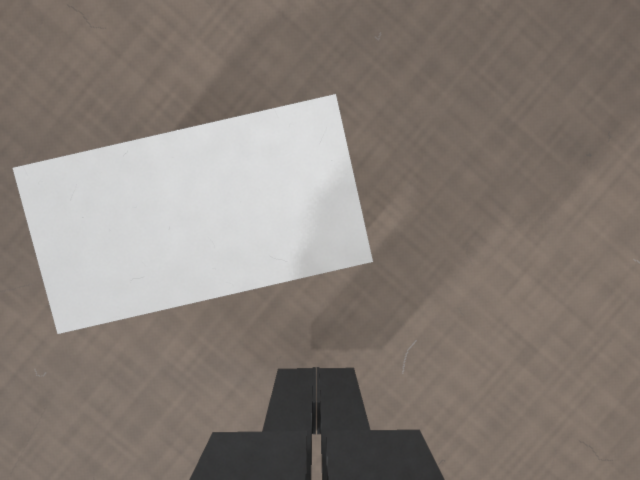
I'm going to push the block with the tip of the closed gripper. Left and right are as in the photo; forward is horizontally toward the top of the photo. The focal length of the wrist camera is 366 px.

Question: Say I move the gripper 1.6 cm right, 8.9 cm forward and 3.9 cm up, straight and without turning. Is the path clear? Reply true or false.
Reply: false

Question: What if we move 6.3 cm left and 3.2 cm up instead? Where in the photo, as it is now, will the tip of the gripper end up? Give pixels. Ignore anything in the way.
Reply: [108, 427]
